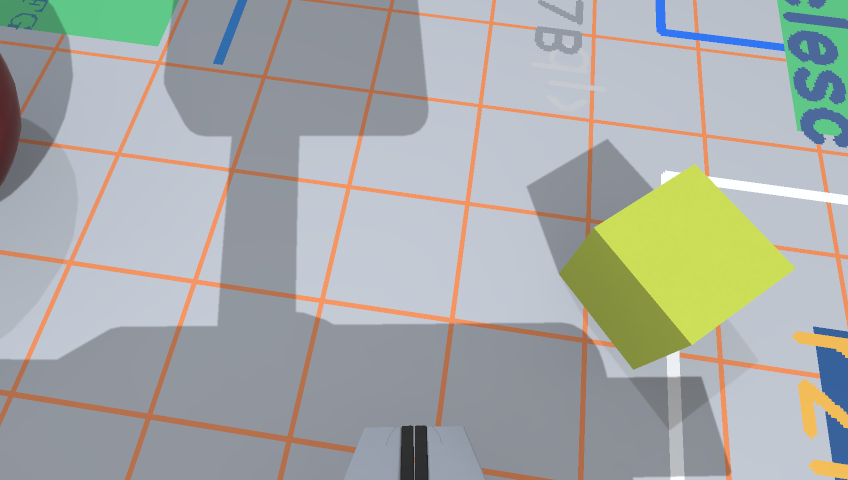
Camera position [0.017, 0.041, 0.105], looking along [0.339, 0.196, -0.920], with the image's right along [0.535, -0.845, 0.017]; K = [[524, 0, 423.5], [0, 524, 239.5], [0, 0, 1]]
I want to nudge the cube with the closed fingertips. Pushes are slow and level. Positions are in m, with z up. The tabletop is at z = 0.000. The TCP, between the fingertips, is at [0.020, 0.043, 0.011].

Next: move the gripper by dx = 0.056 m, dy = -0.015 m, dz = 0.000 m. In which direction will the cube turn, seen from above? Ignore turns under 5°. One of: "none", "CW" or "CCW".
CW

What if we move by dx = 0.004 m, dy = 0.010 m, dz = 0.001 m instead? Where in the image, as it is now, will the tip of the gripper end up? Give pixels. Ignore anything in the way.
[380, 386]
